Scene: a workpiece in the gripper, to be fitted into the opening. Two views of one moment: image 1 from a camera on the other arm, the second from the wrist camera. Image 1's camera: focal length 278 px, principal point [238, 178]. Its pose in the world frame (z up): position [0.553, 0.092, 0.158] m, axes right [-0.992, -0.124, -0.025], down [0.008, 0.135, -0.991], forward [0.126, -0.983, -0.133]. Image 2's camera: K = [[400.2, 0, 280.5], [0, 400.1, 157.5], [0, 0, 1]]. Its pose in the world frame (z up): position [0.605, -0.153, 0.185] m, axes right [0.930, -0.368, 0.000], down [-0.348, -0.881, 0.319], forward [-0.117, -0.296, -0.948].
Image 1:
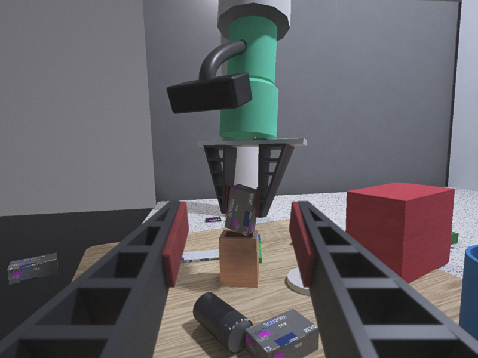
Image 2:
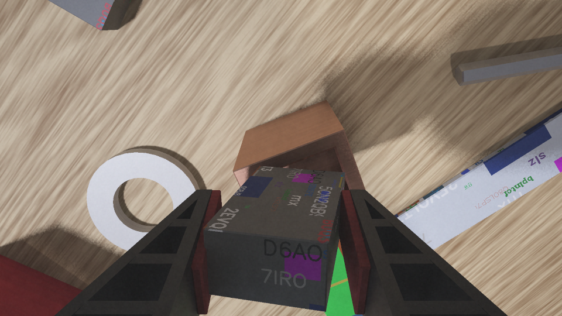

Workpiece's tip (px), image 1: [239, 229]
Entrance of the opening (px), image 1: [239, 233]
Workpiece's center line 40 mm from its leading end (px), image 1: [245, 195]
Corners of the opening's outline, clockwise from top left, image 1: [227, 230], [253, 231], [251, 236], [224, 236]
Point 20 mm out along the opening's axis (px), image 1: [238, 216]
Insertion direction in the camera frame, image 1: [0.03, 0.99, 0.13]
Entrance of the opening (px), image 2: [302, 188]
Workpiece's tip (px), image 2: [301, 193]
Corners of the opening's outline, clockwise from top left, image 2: [252, 179], [334, 149], [352, 197], [273, 225]
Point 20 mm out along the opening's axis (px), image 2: [306, 214]
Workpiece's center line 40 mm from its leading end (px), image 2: [272, 252]
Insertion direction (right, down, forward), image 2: [0.00, -0.32, 0.95]
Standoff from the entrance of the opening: 5.7 mm
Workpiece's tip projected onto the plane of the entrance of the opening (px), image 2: [300, 186]
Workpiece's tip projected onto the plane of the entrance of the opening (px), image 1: [239, 234]
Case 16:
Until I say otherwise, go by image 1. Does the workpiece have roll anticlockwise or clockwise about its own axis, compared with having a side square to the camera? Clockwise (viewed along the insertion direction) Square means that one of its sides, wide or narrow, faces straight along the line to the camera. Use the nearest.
Clockwise
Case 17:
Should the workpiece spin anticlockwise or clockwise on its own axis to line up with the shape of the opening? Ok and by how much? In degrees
Anticlockwise, 22°
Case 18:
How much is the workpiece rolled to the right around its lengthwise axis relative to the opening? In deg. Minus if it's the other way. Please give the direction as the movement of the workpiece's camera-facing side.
-22
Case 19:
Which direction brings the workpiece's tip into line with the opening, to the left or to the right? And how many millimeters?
Left, 0.5 mm
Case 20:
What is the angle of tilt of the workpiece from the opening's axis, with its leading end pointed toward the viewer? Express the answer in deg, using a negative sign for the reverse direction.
-8
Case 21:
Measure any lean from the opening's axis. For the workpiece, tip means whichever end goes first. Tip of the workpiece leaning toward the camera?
No
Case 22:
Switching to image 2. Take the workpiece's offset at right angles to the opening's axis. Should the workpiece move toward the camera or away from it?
away
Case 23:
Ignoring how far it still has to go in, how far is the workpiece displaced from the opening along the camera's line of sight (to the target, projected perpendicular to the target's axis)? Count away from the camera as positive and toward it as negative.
-0.6 mm
